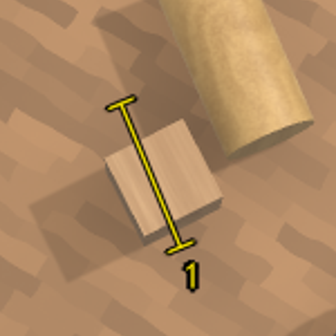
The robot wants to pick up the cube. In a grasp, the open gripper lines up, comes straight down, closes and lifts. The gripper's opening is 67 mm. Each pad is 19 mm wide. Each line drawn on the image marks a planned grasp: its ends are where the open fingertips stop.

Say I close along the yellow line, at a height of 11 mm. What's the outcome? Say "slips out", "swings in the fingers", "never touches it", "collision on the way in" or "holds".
holds
